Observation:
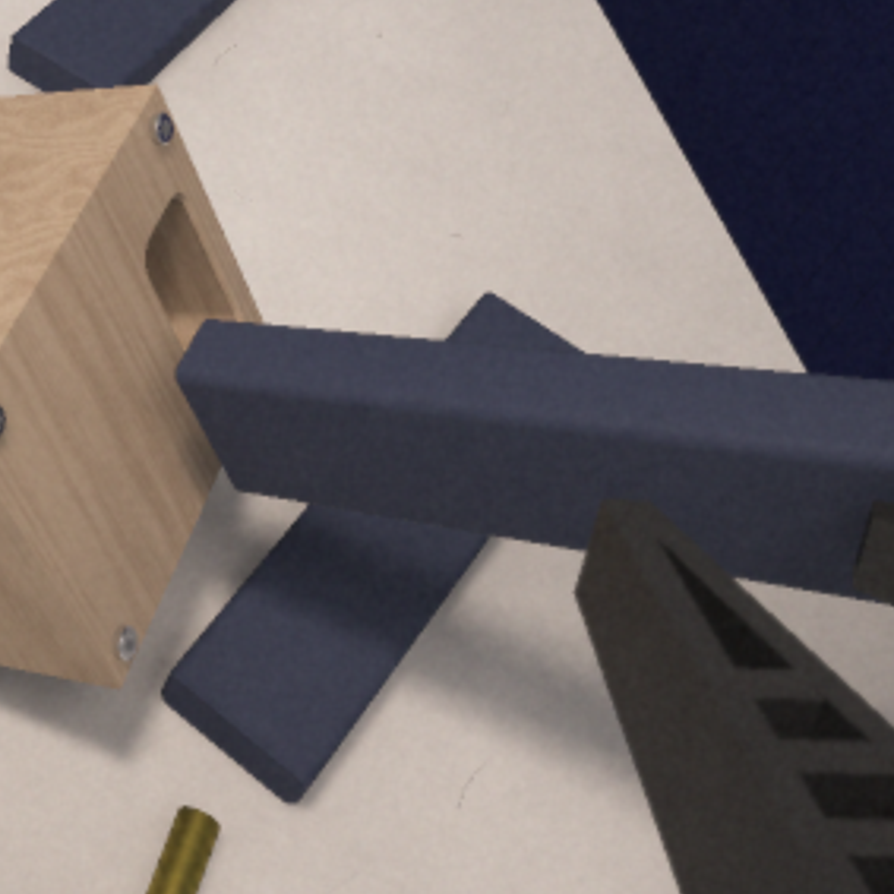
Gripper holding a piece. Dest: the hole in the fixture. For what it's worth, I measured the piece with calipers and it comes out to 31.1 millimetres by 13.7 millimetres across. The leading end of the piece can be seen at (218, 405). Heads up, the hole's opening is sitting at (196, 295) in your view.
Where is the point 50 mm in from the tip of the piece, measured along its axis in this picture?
(515, 445)

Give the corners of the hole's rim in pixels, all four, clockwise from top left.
(180, 187), (245, 329), (211, 399), (142, 257)

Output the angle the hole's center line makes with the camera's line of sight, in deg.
61°

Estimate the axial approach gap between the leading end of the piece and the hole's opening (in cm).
1.22 cm

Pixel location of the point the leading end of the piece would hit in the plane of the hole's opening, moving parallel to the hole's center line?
(155, 401)

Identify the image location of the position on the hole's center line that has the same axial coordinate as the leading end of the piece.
(258, 296)

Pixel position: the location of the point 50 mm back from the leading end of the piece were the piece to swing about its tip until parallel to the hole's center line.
(522, 426)

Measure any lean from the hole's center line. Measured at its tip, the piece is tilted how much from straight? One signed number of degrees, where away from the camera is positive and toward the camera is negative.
+3°

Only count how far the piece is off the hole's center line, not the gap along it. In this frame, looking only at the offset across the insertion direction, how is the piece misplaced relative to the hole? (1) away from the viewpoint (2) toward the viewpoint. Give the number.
2

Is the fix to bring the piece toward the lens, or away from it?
Away from the lens, 13.2 mm.
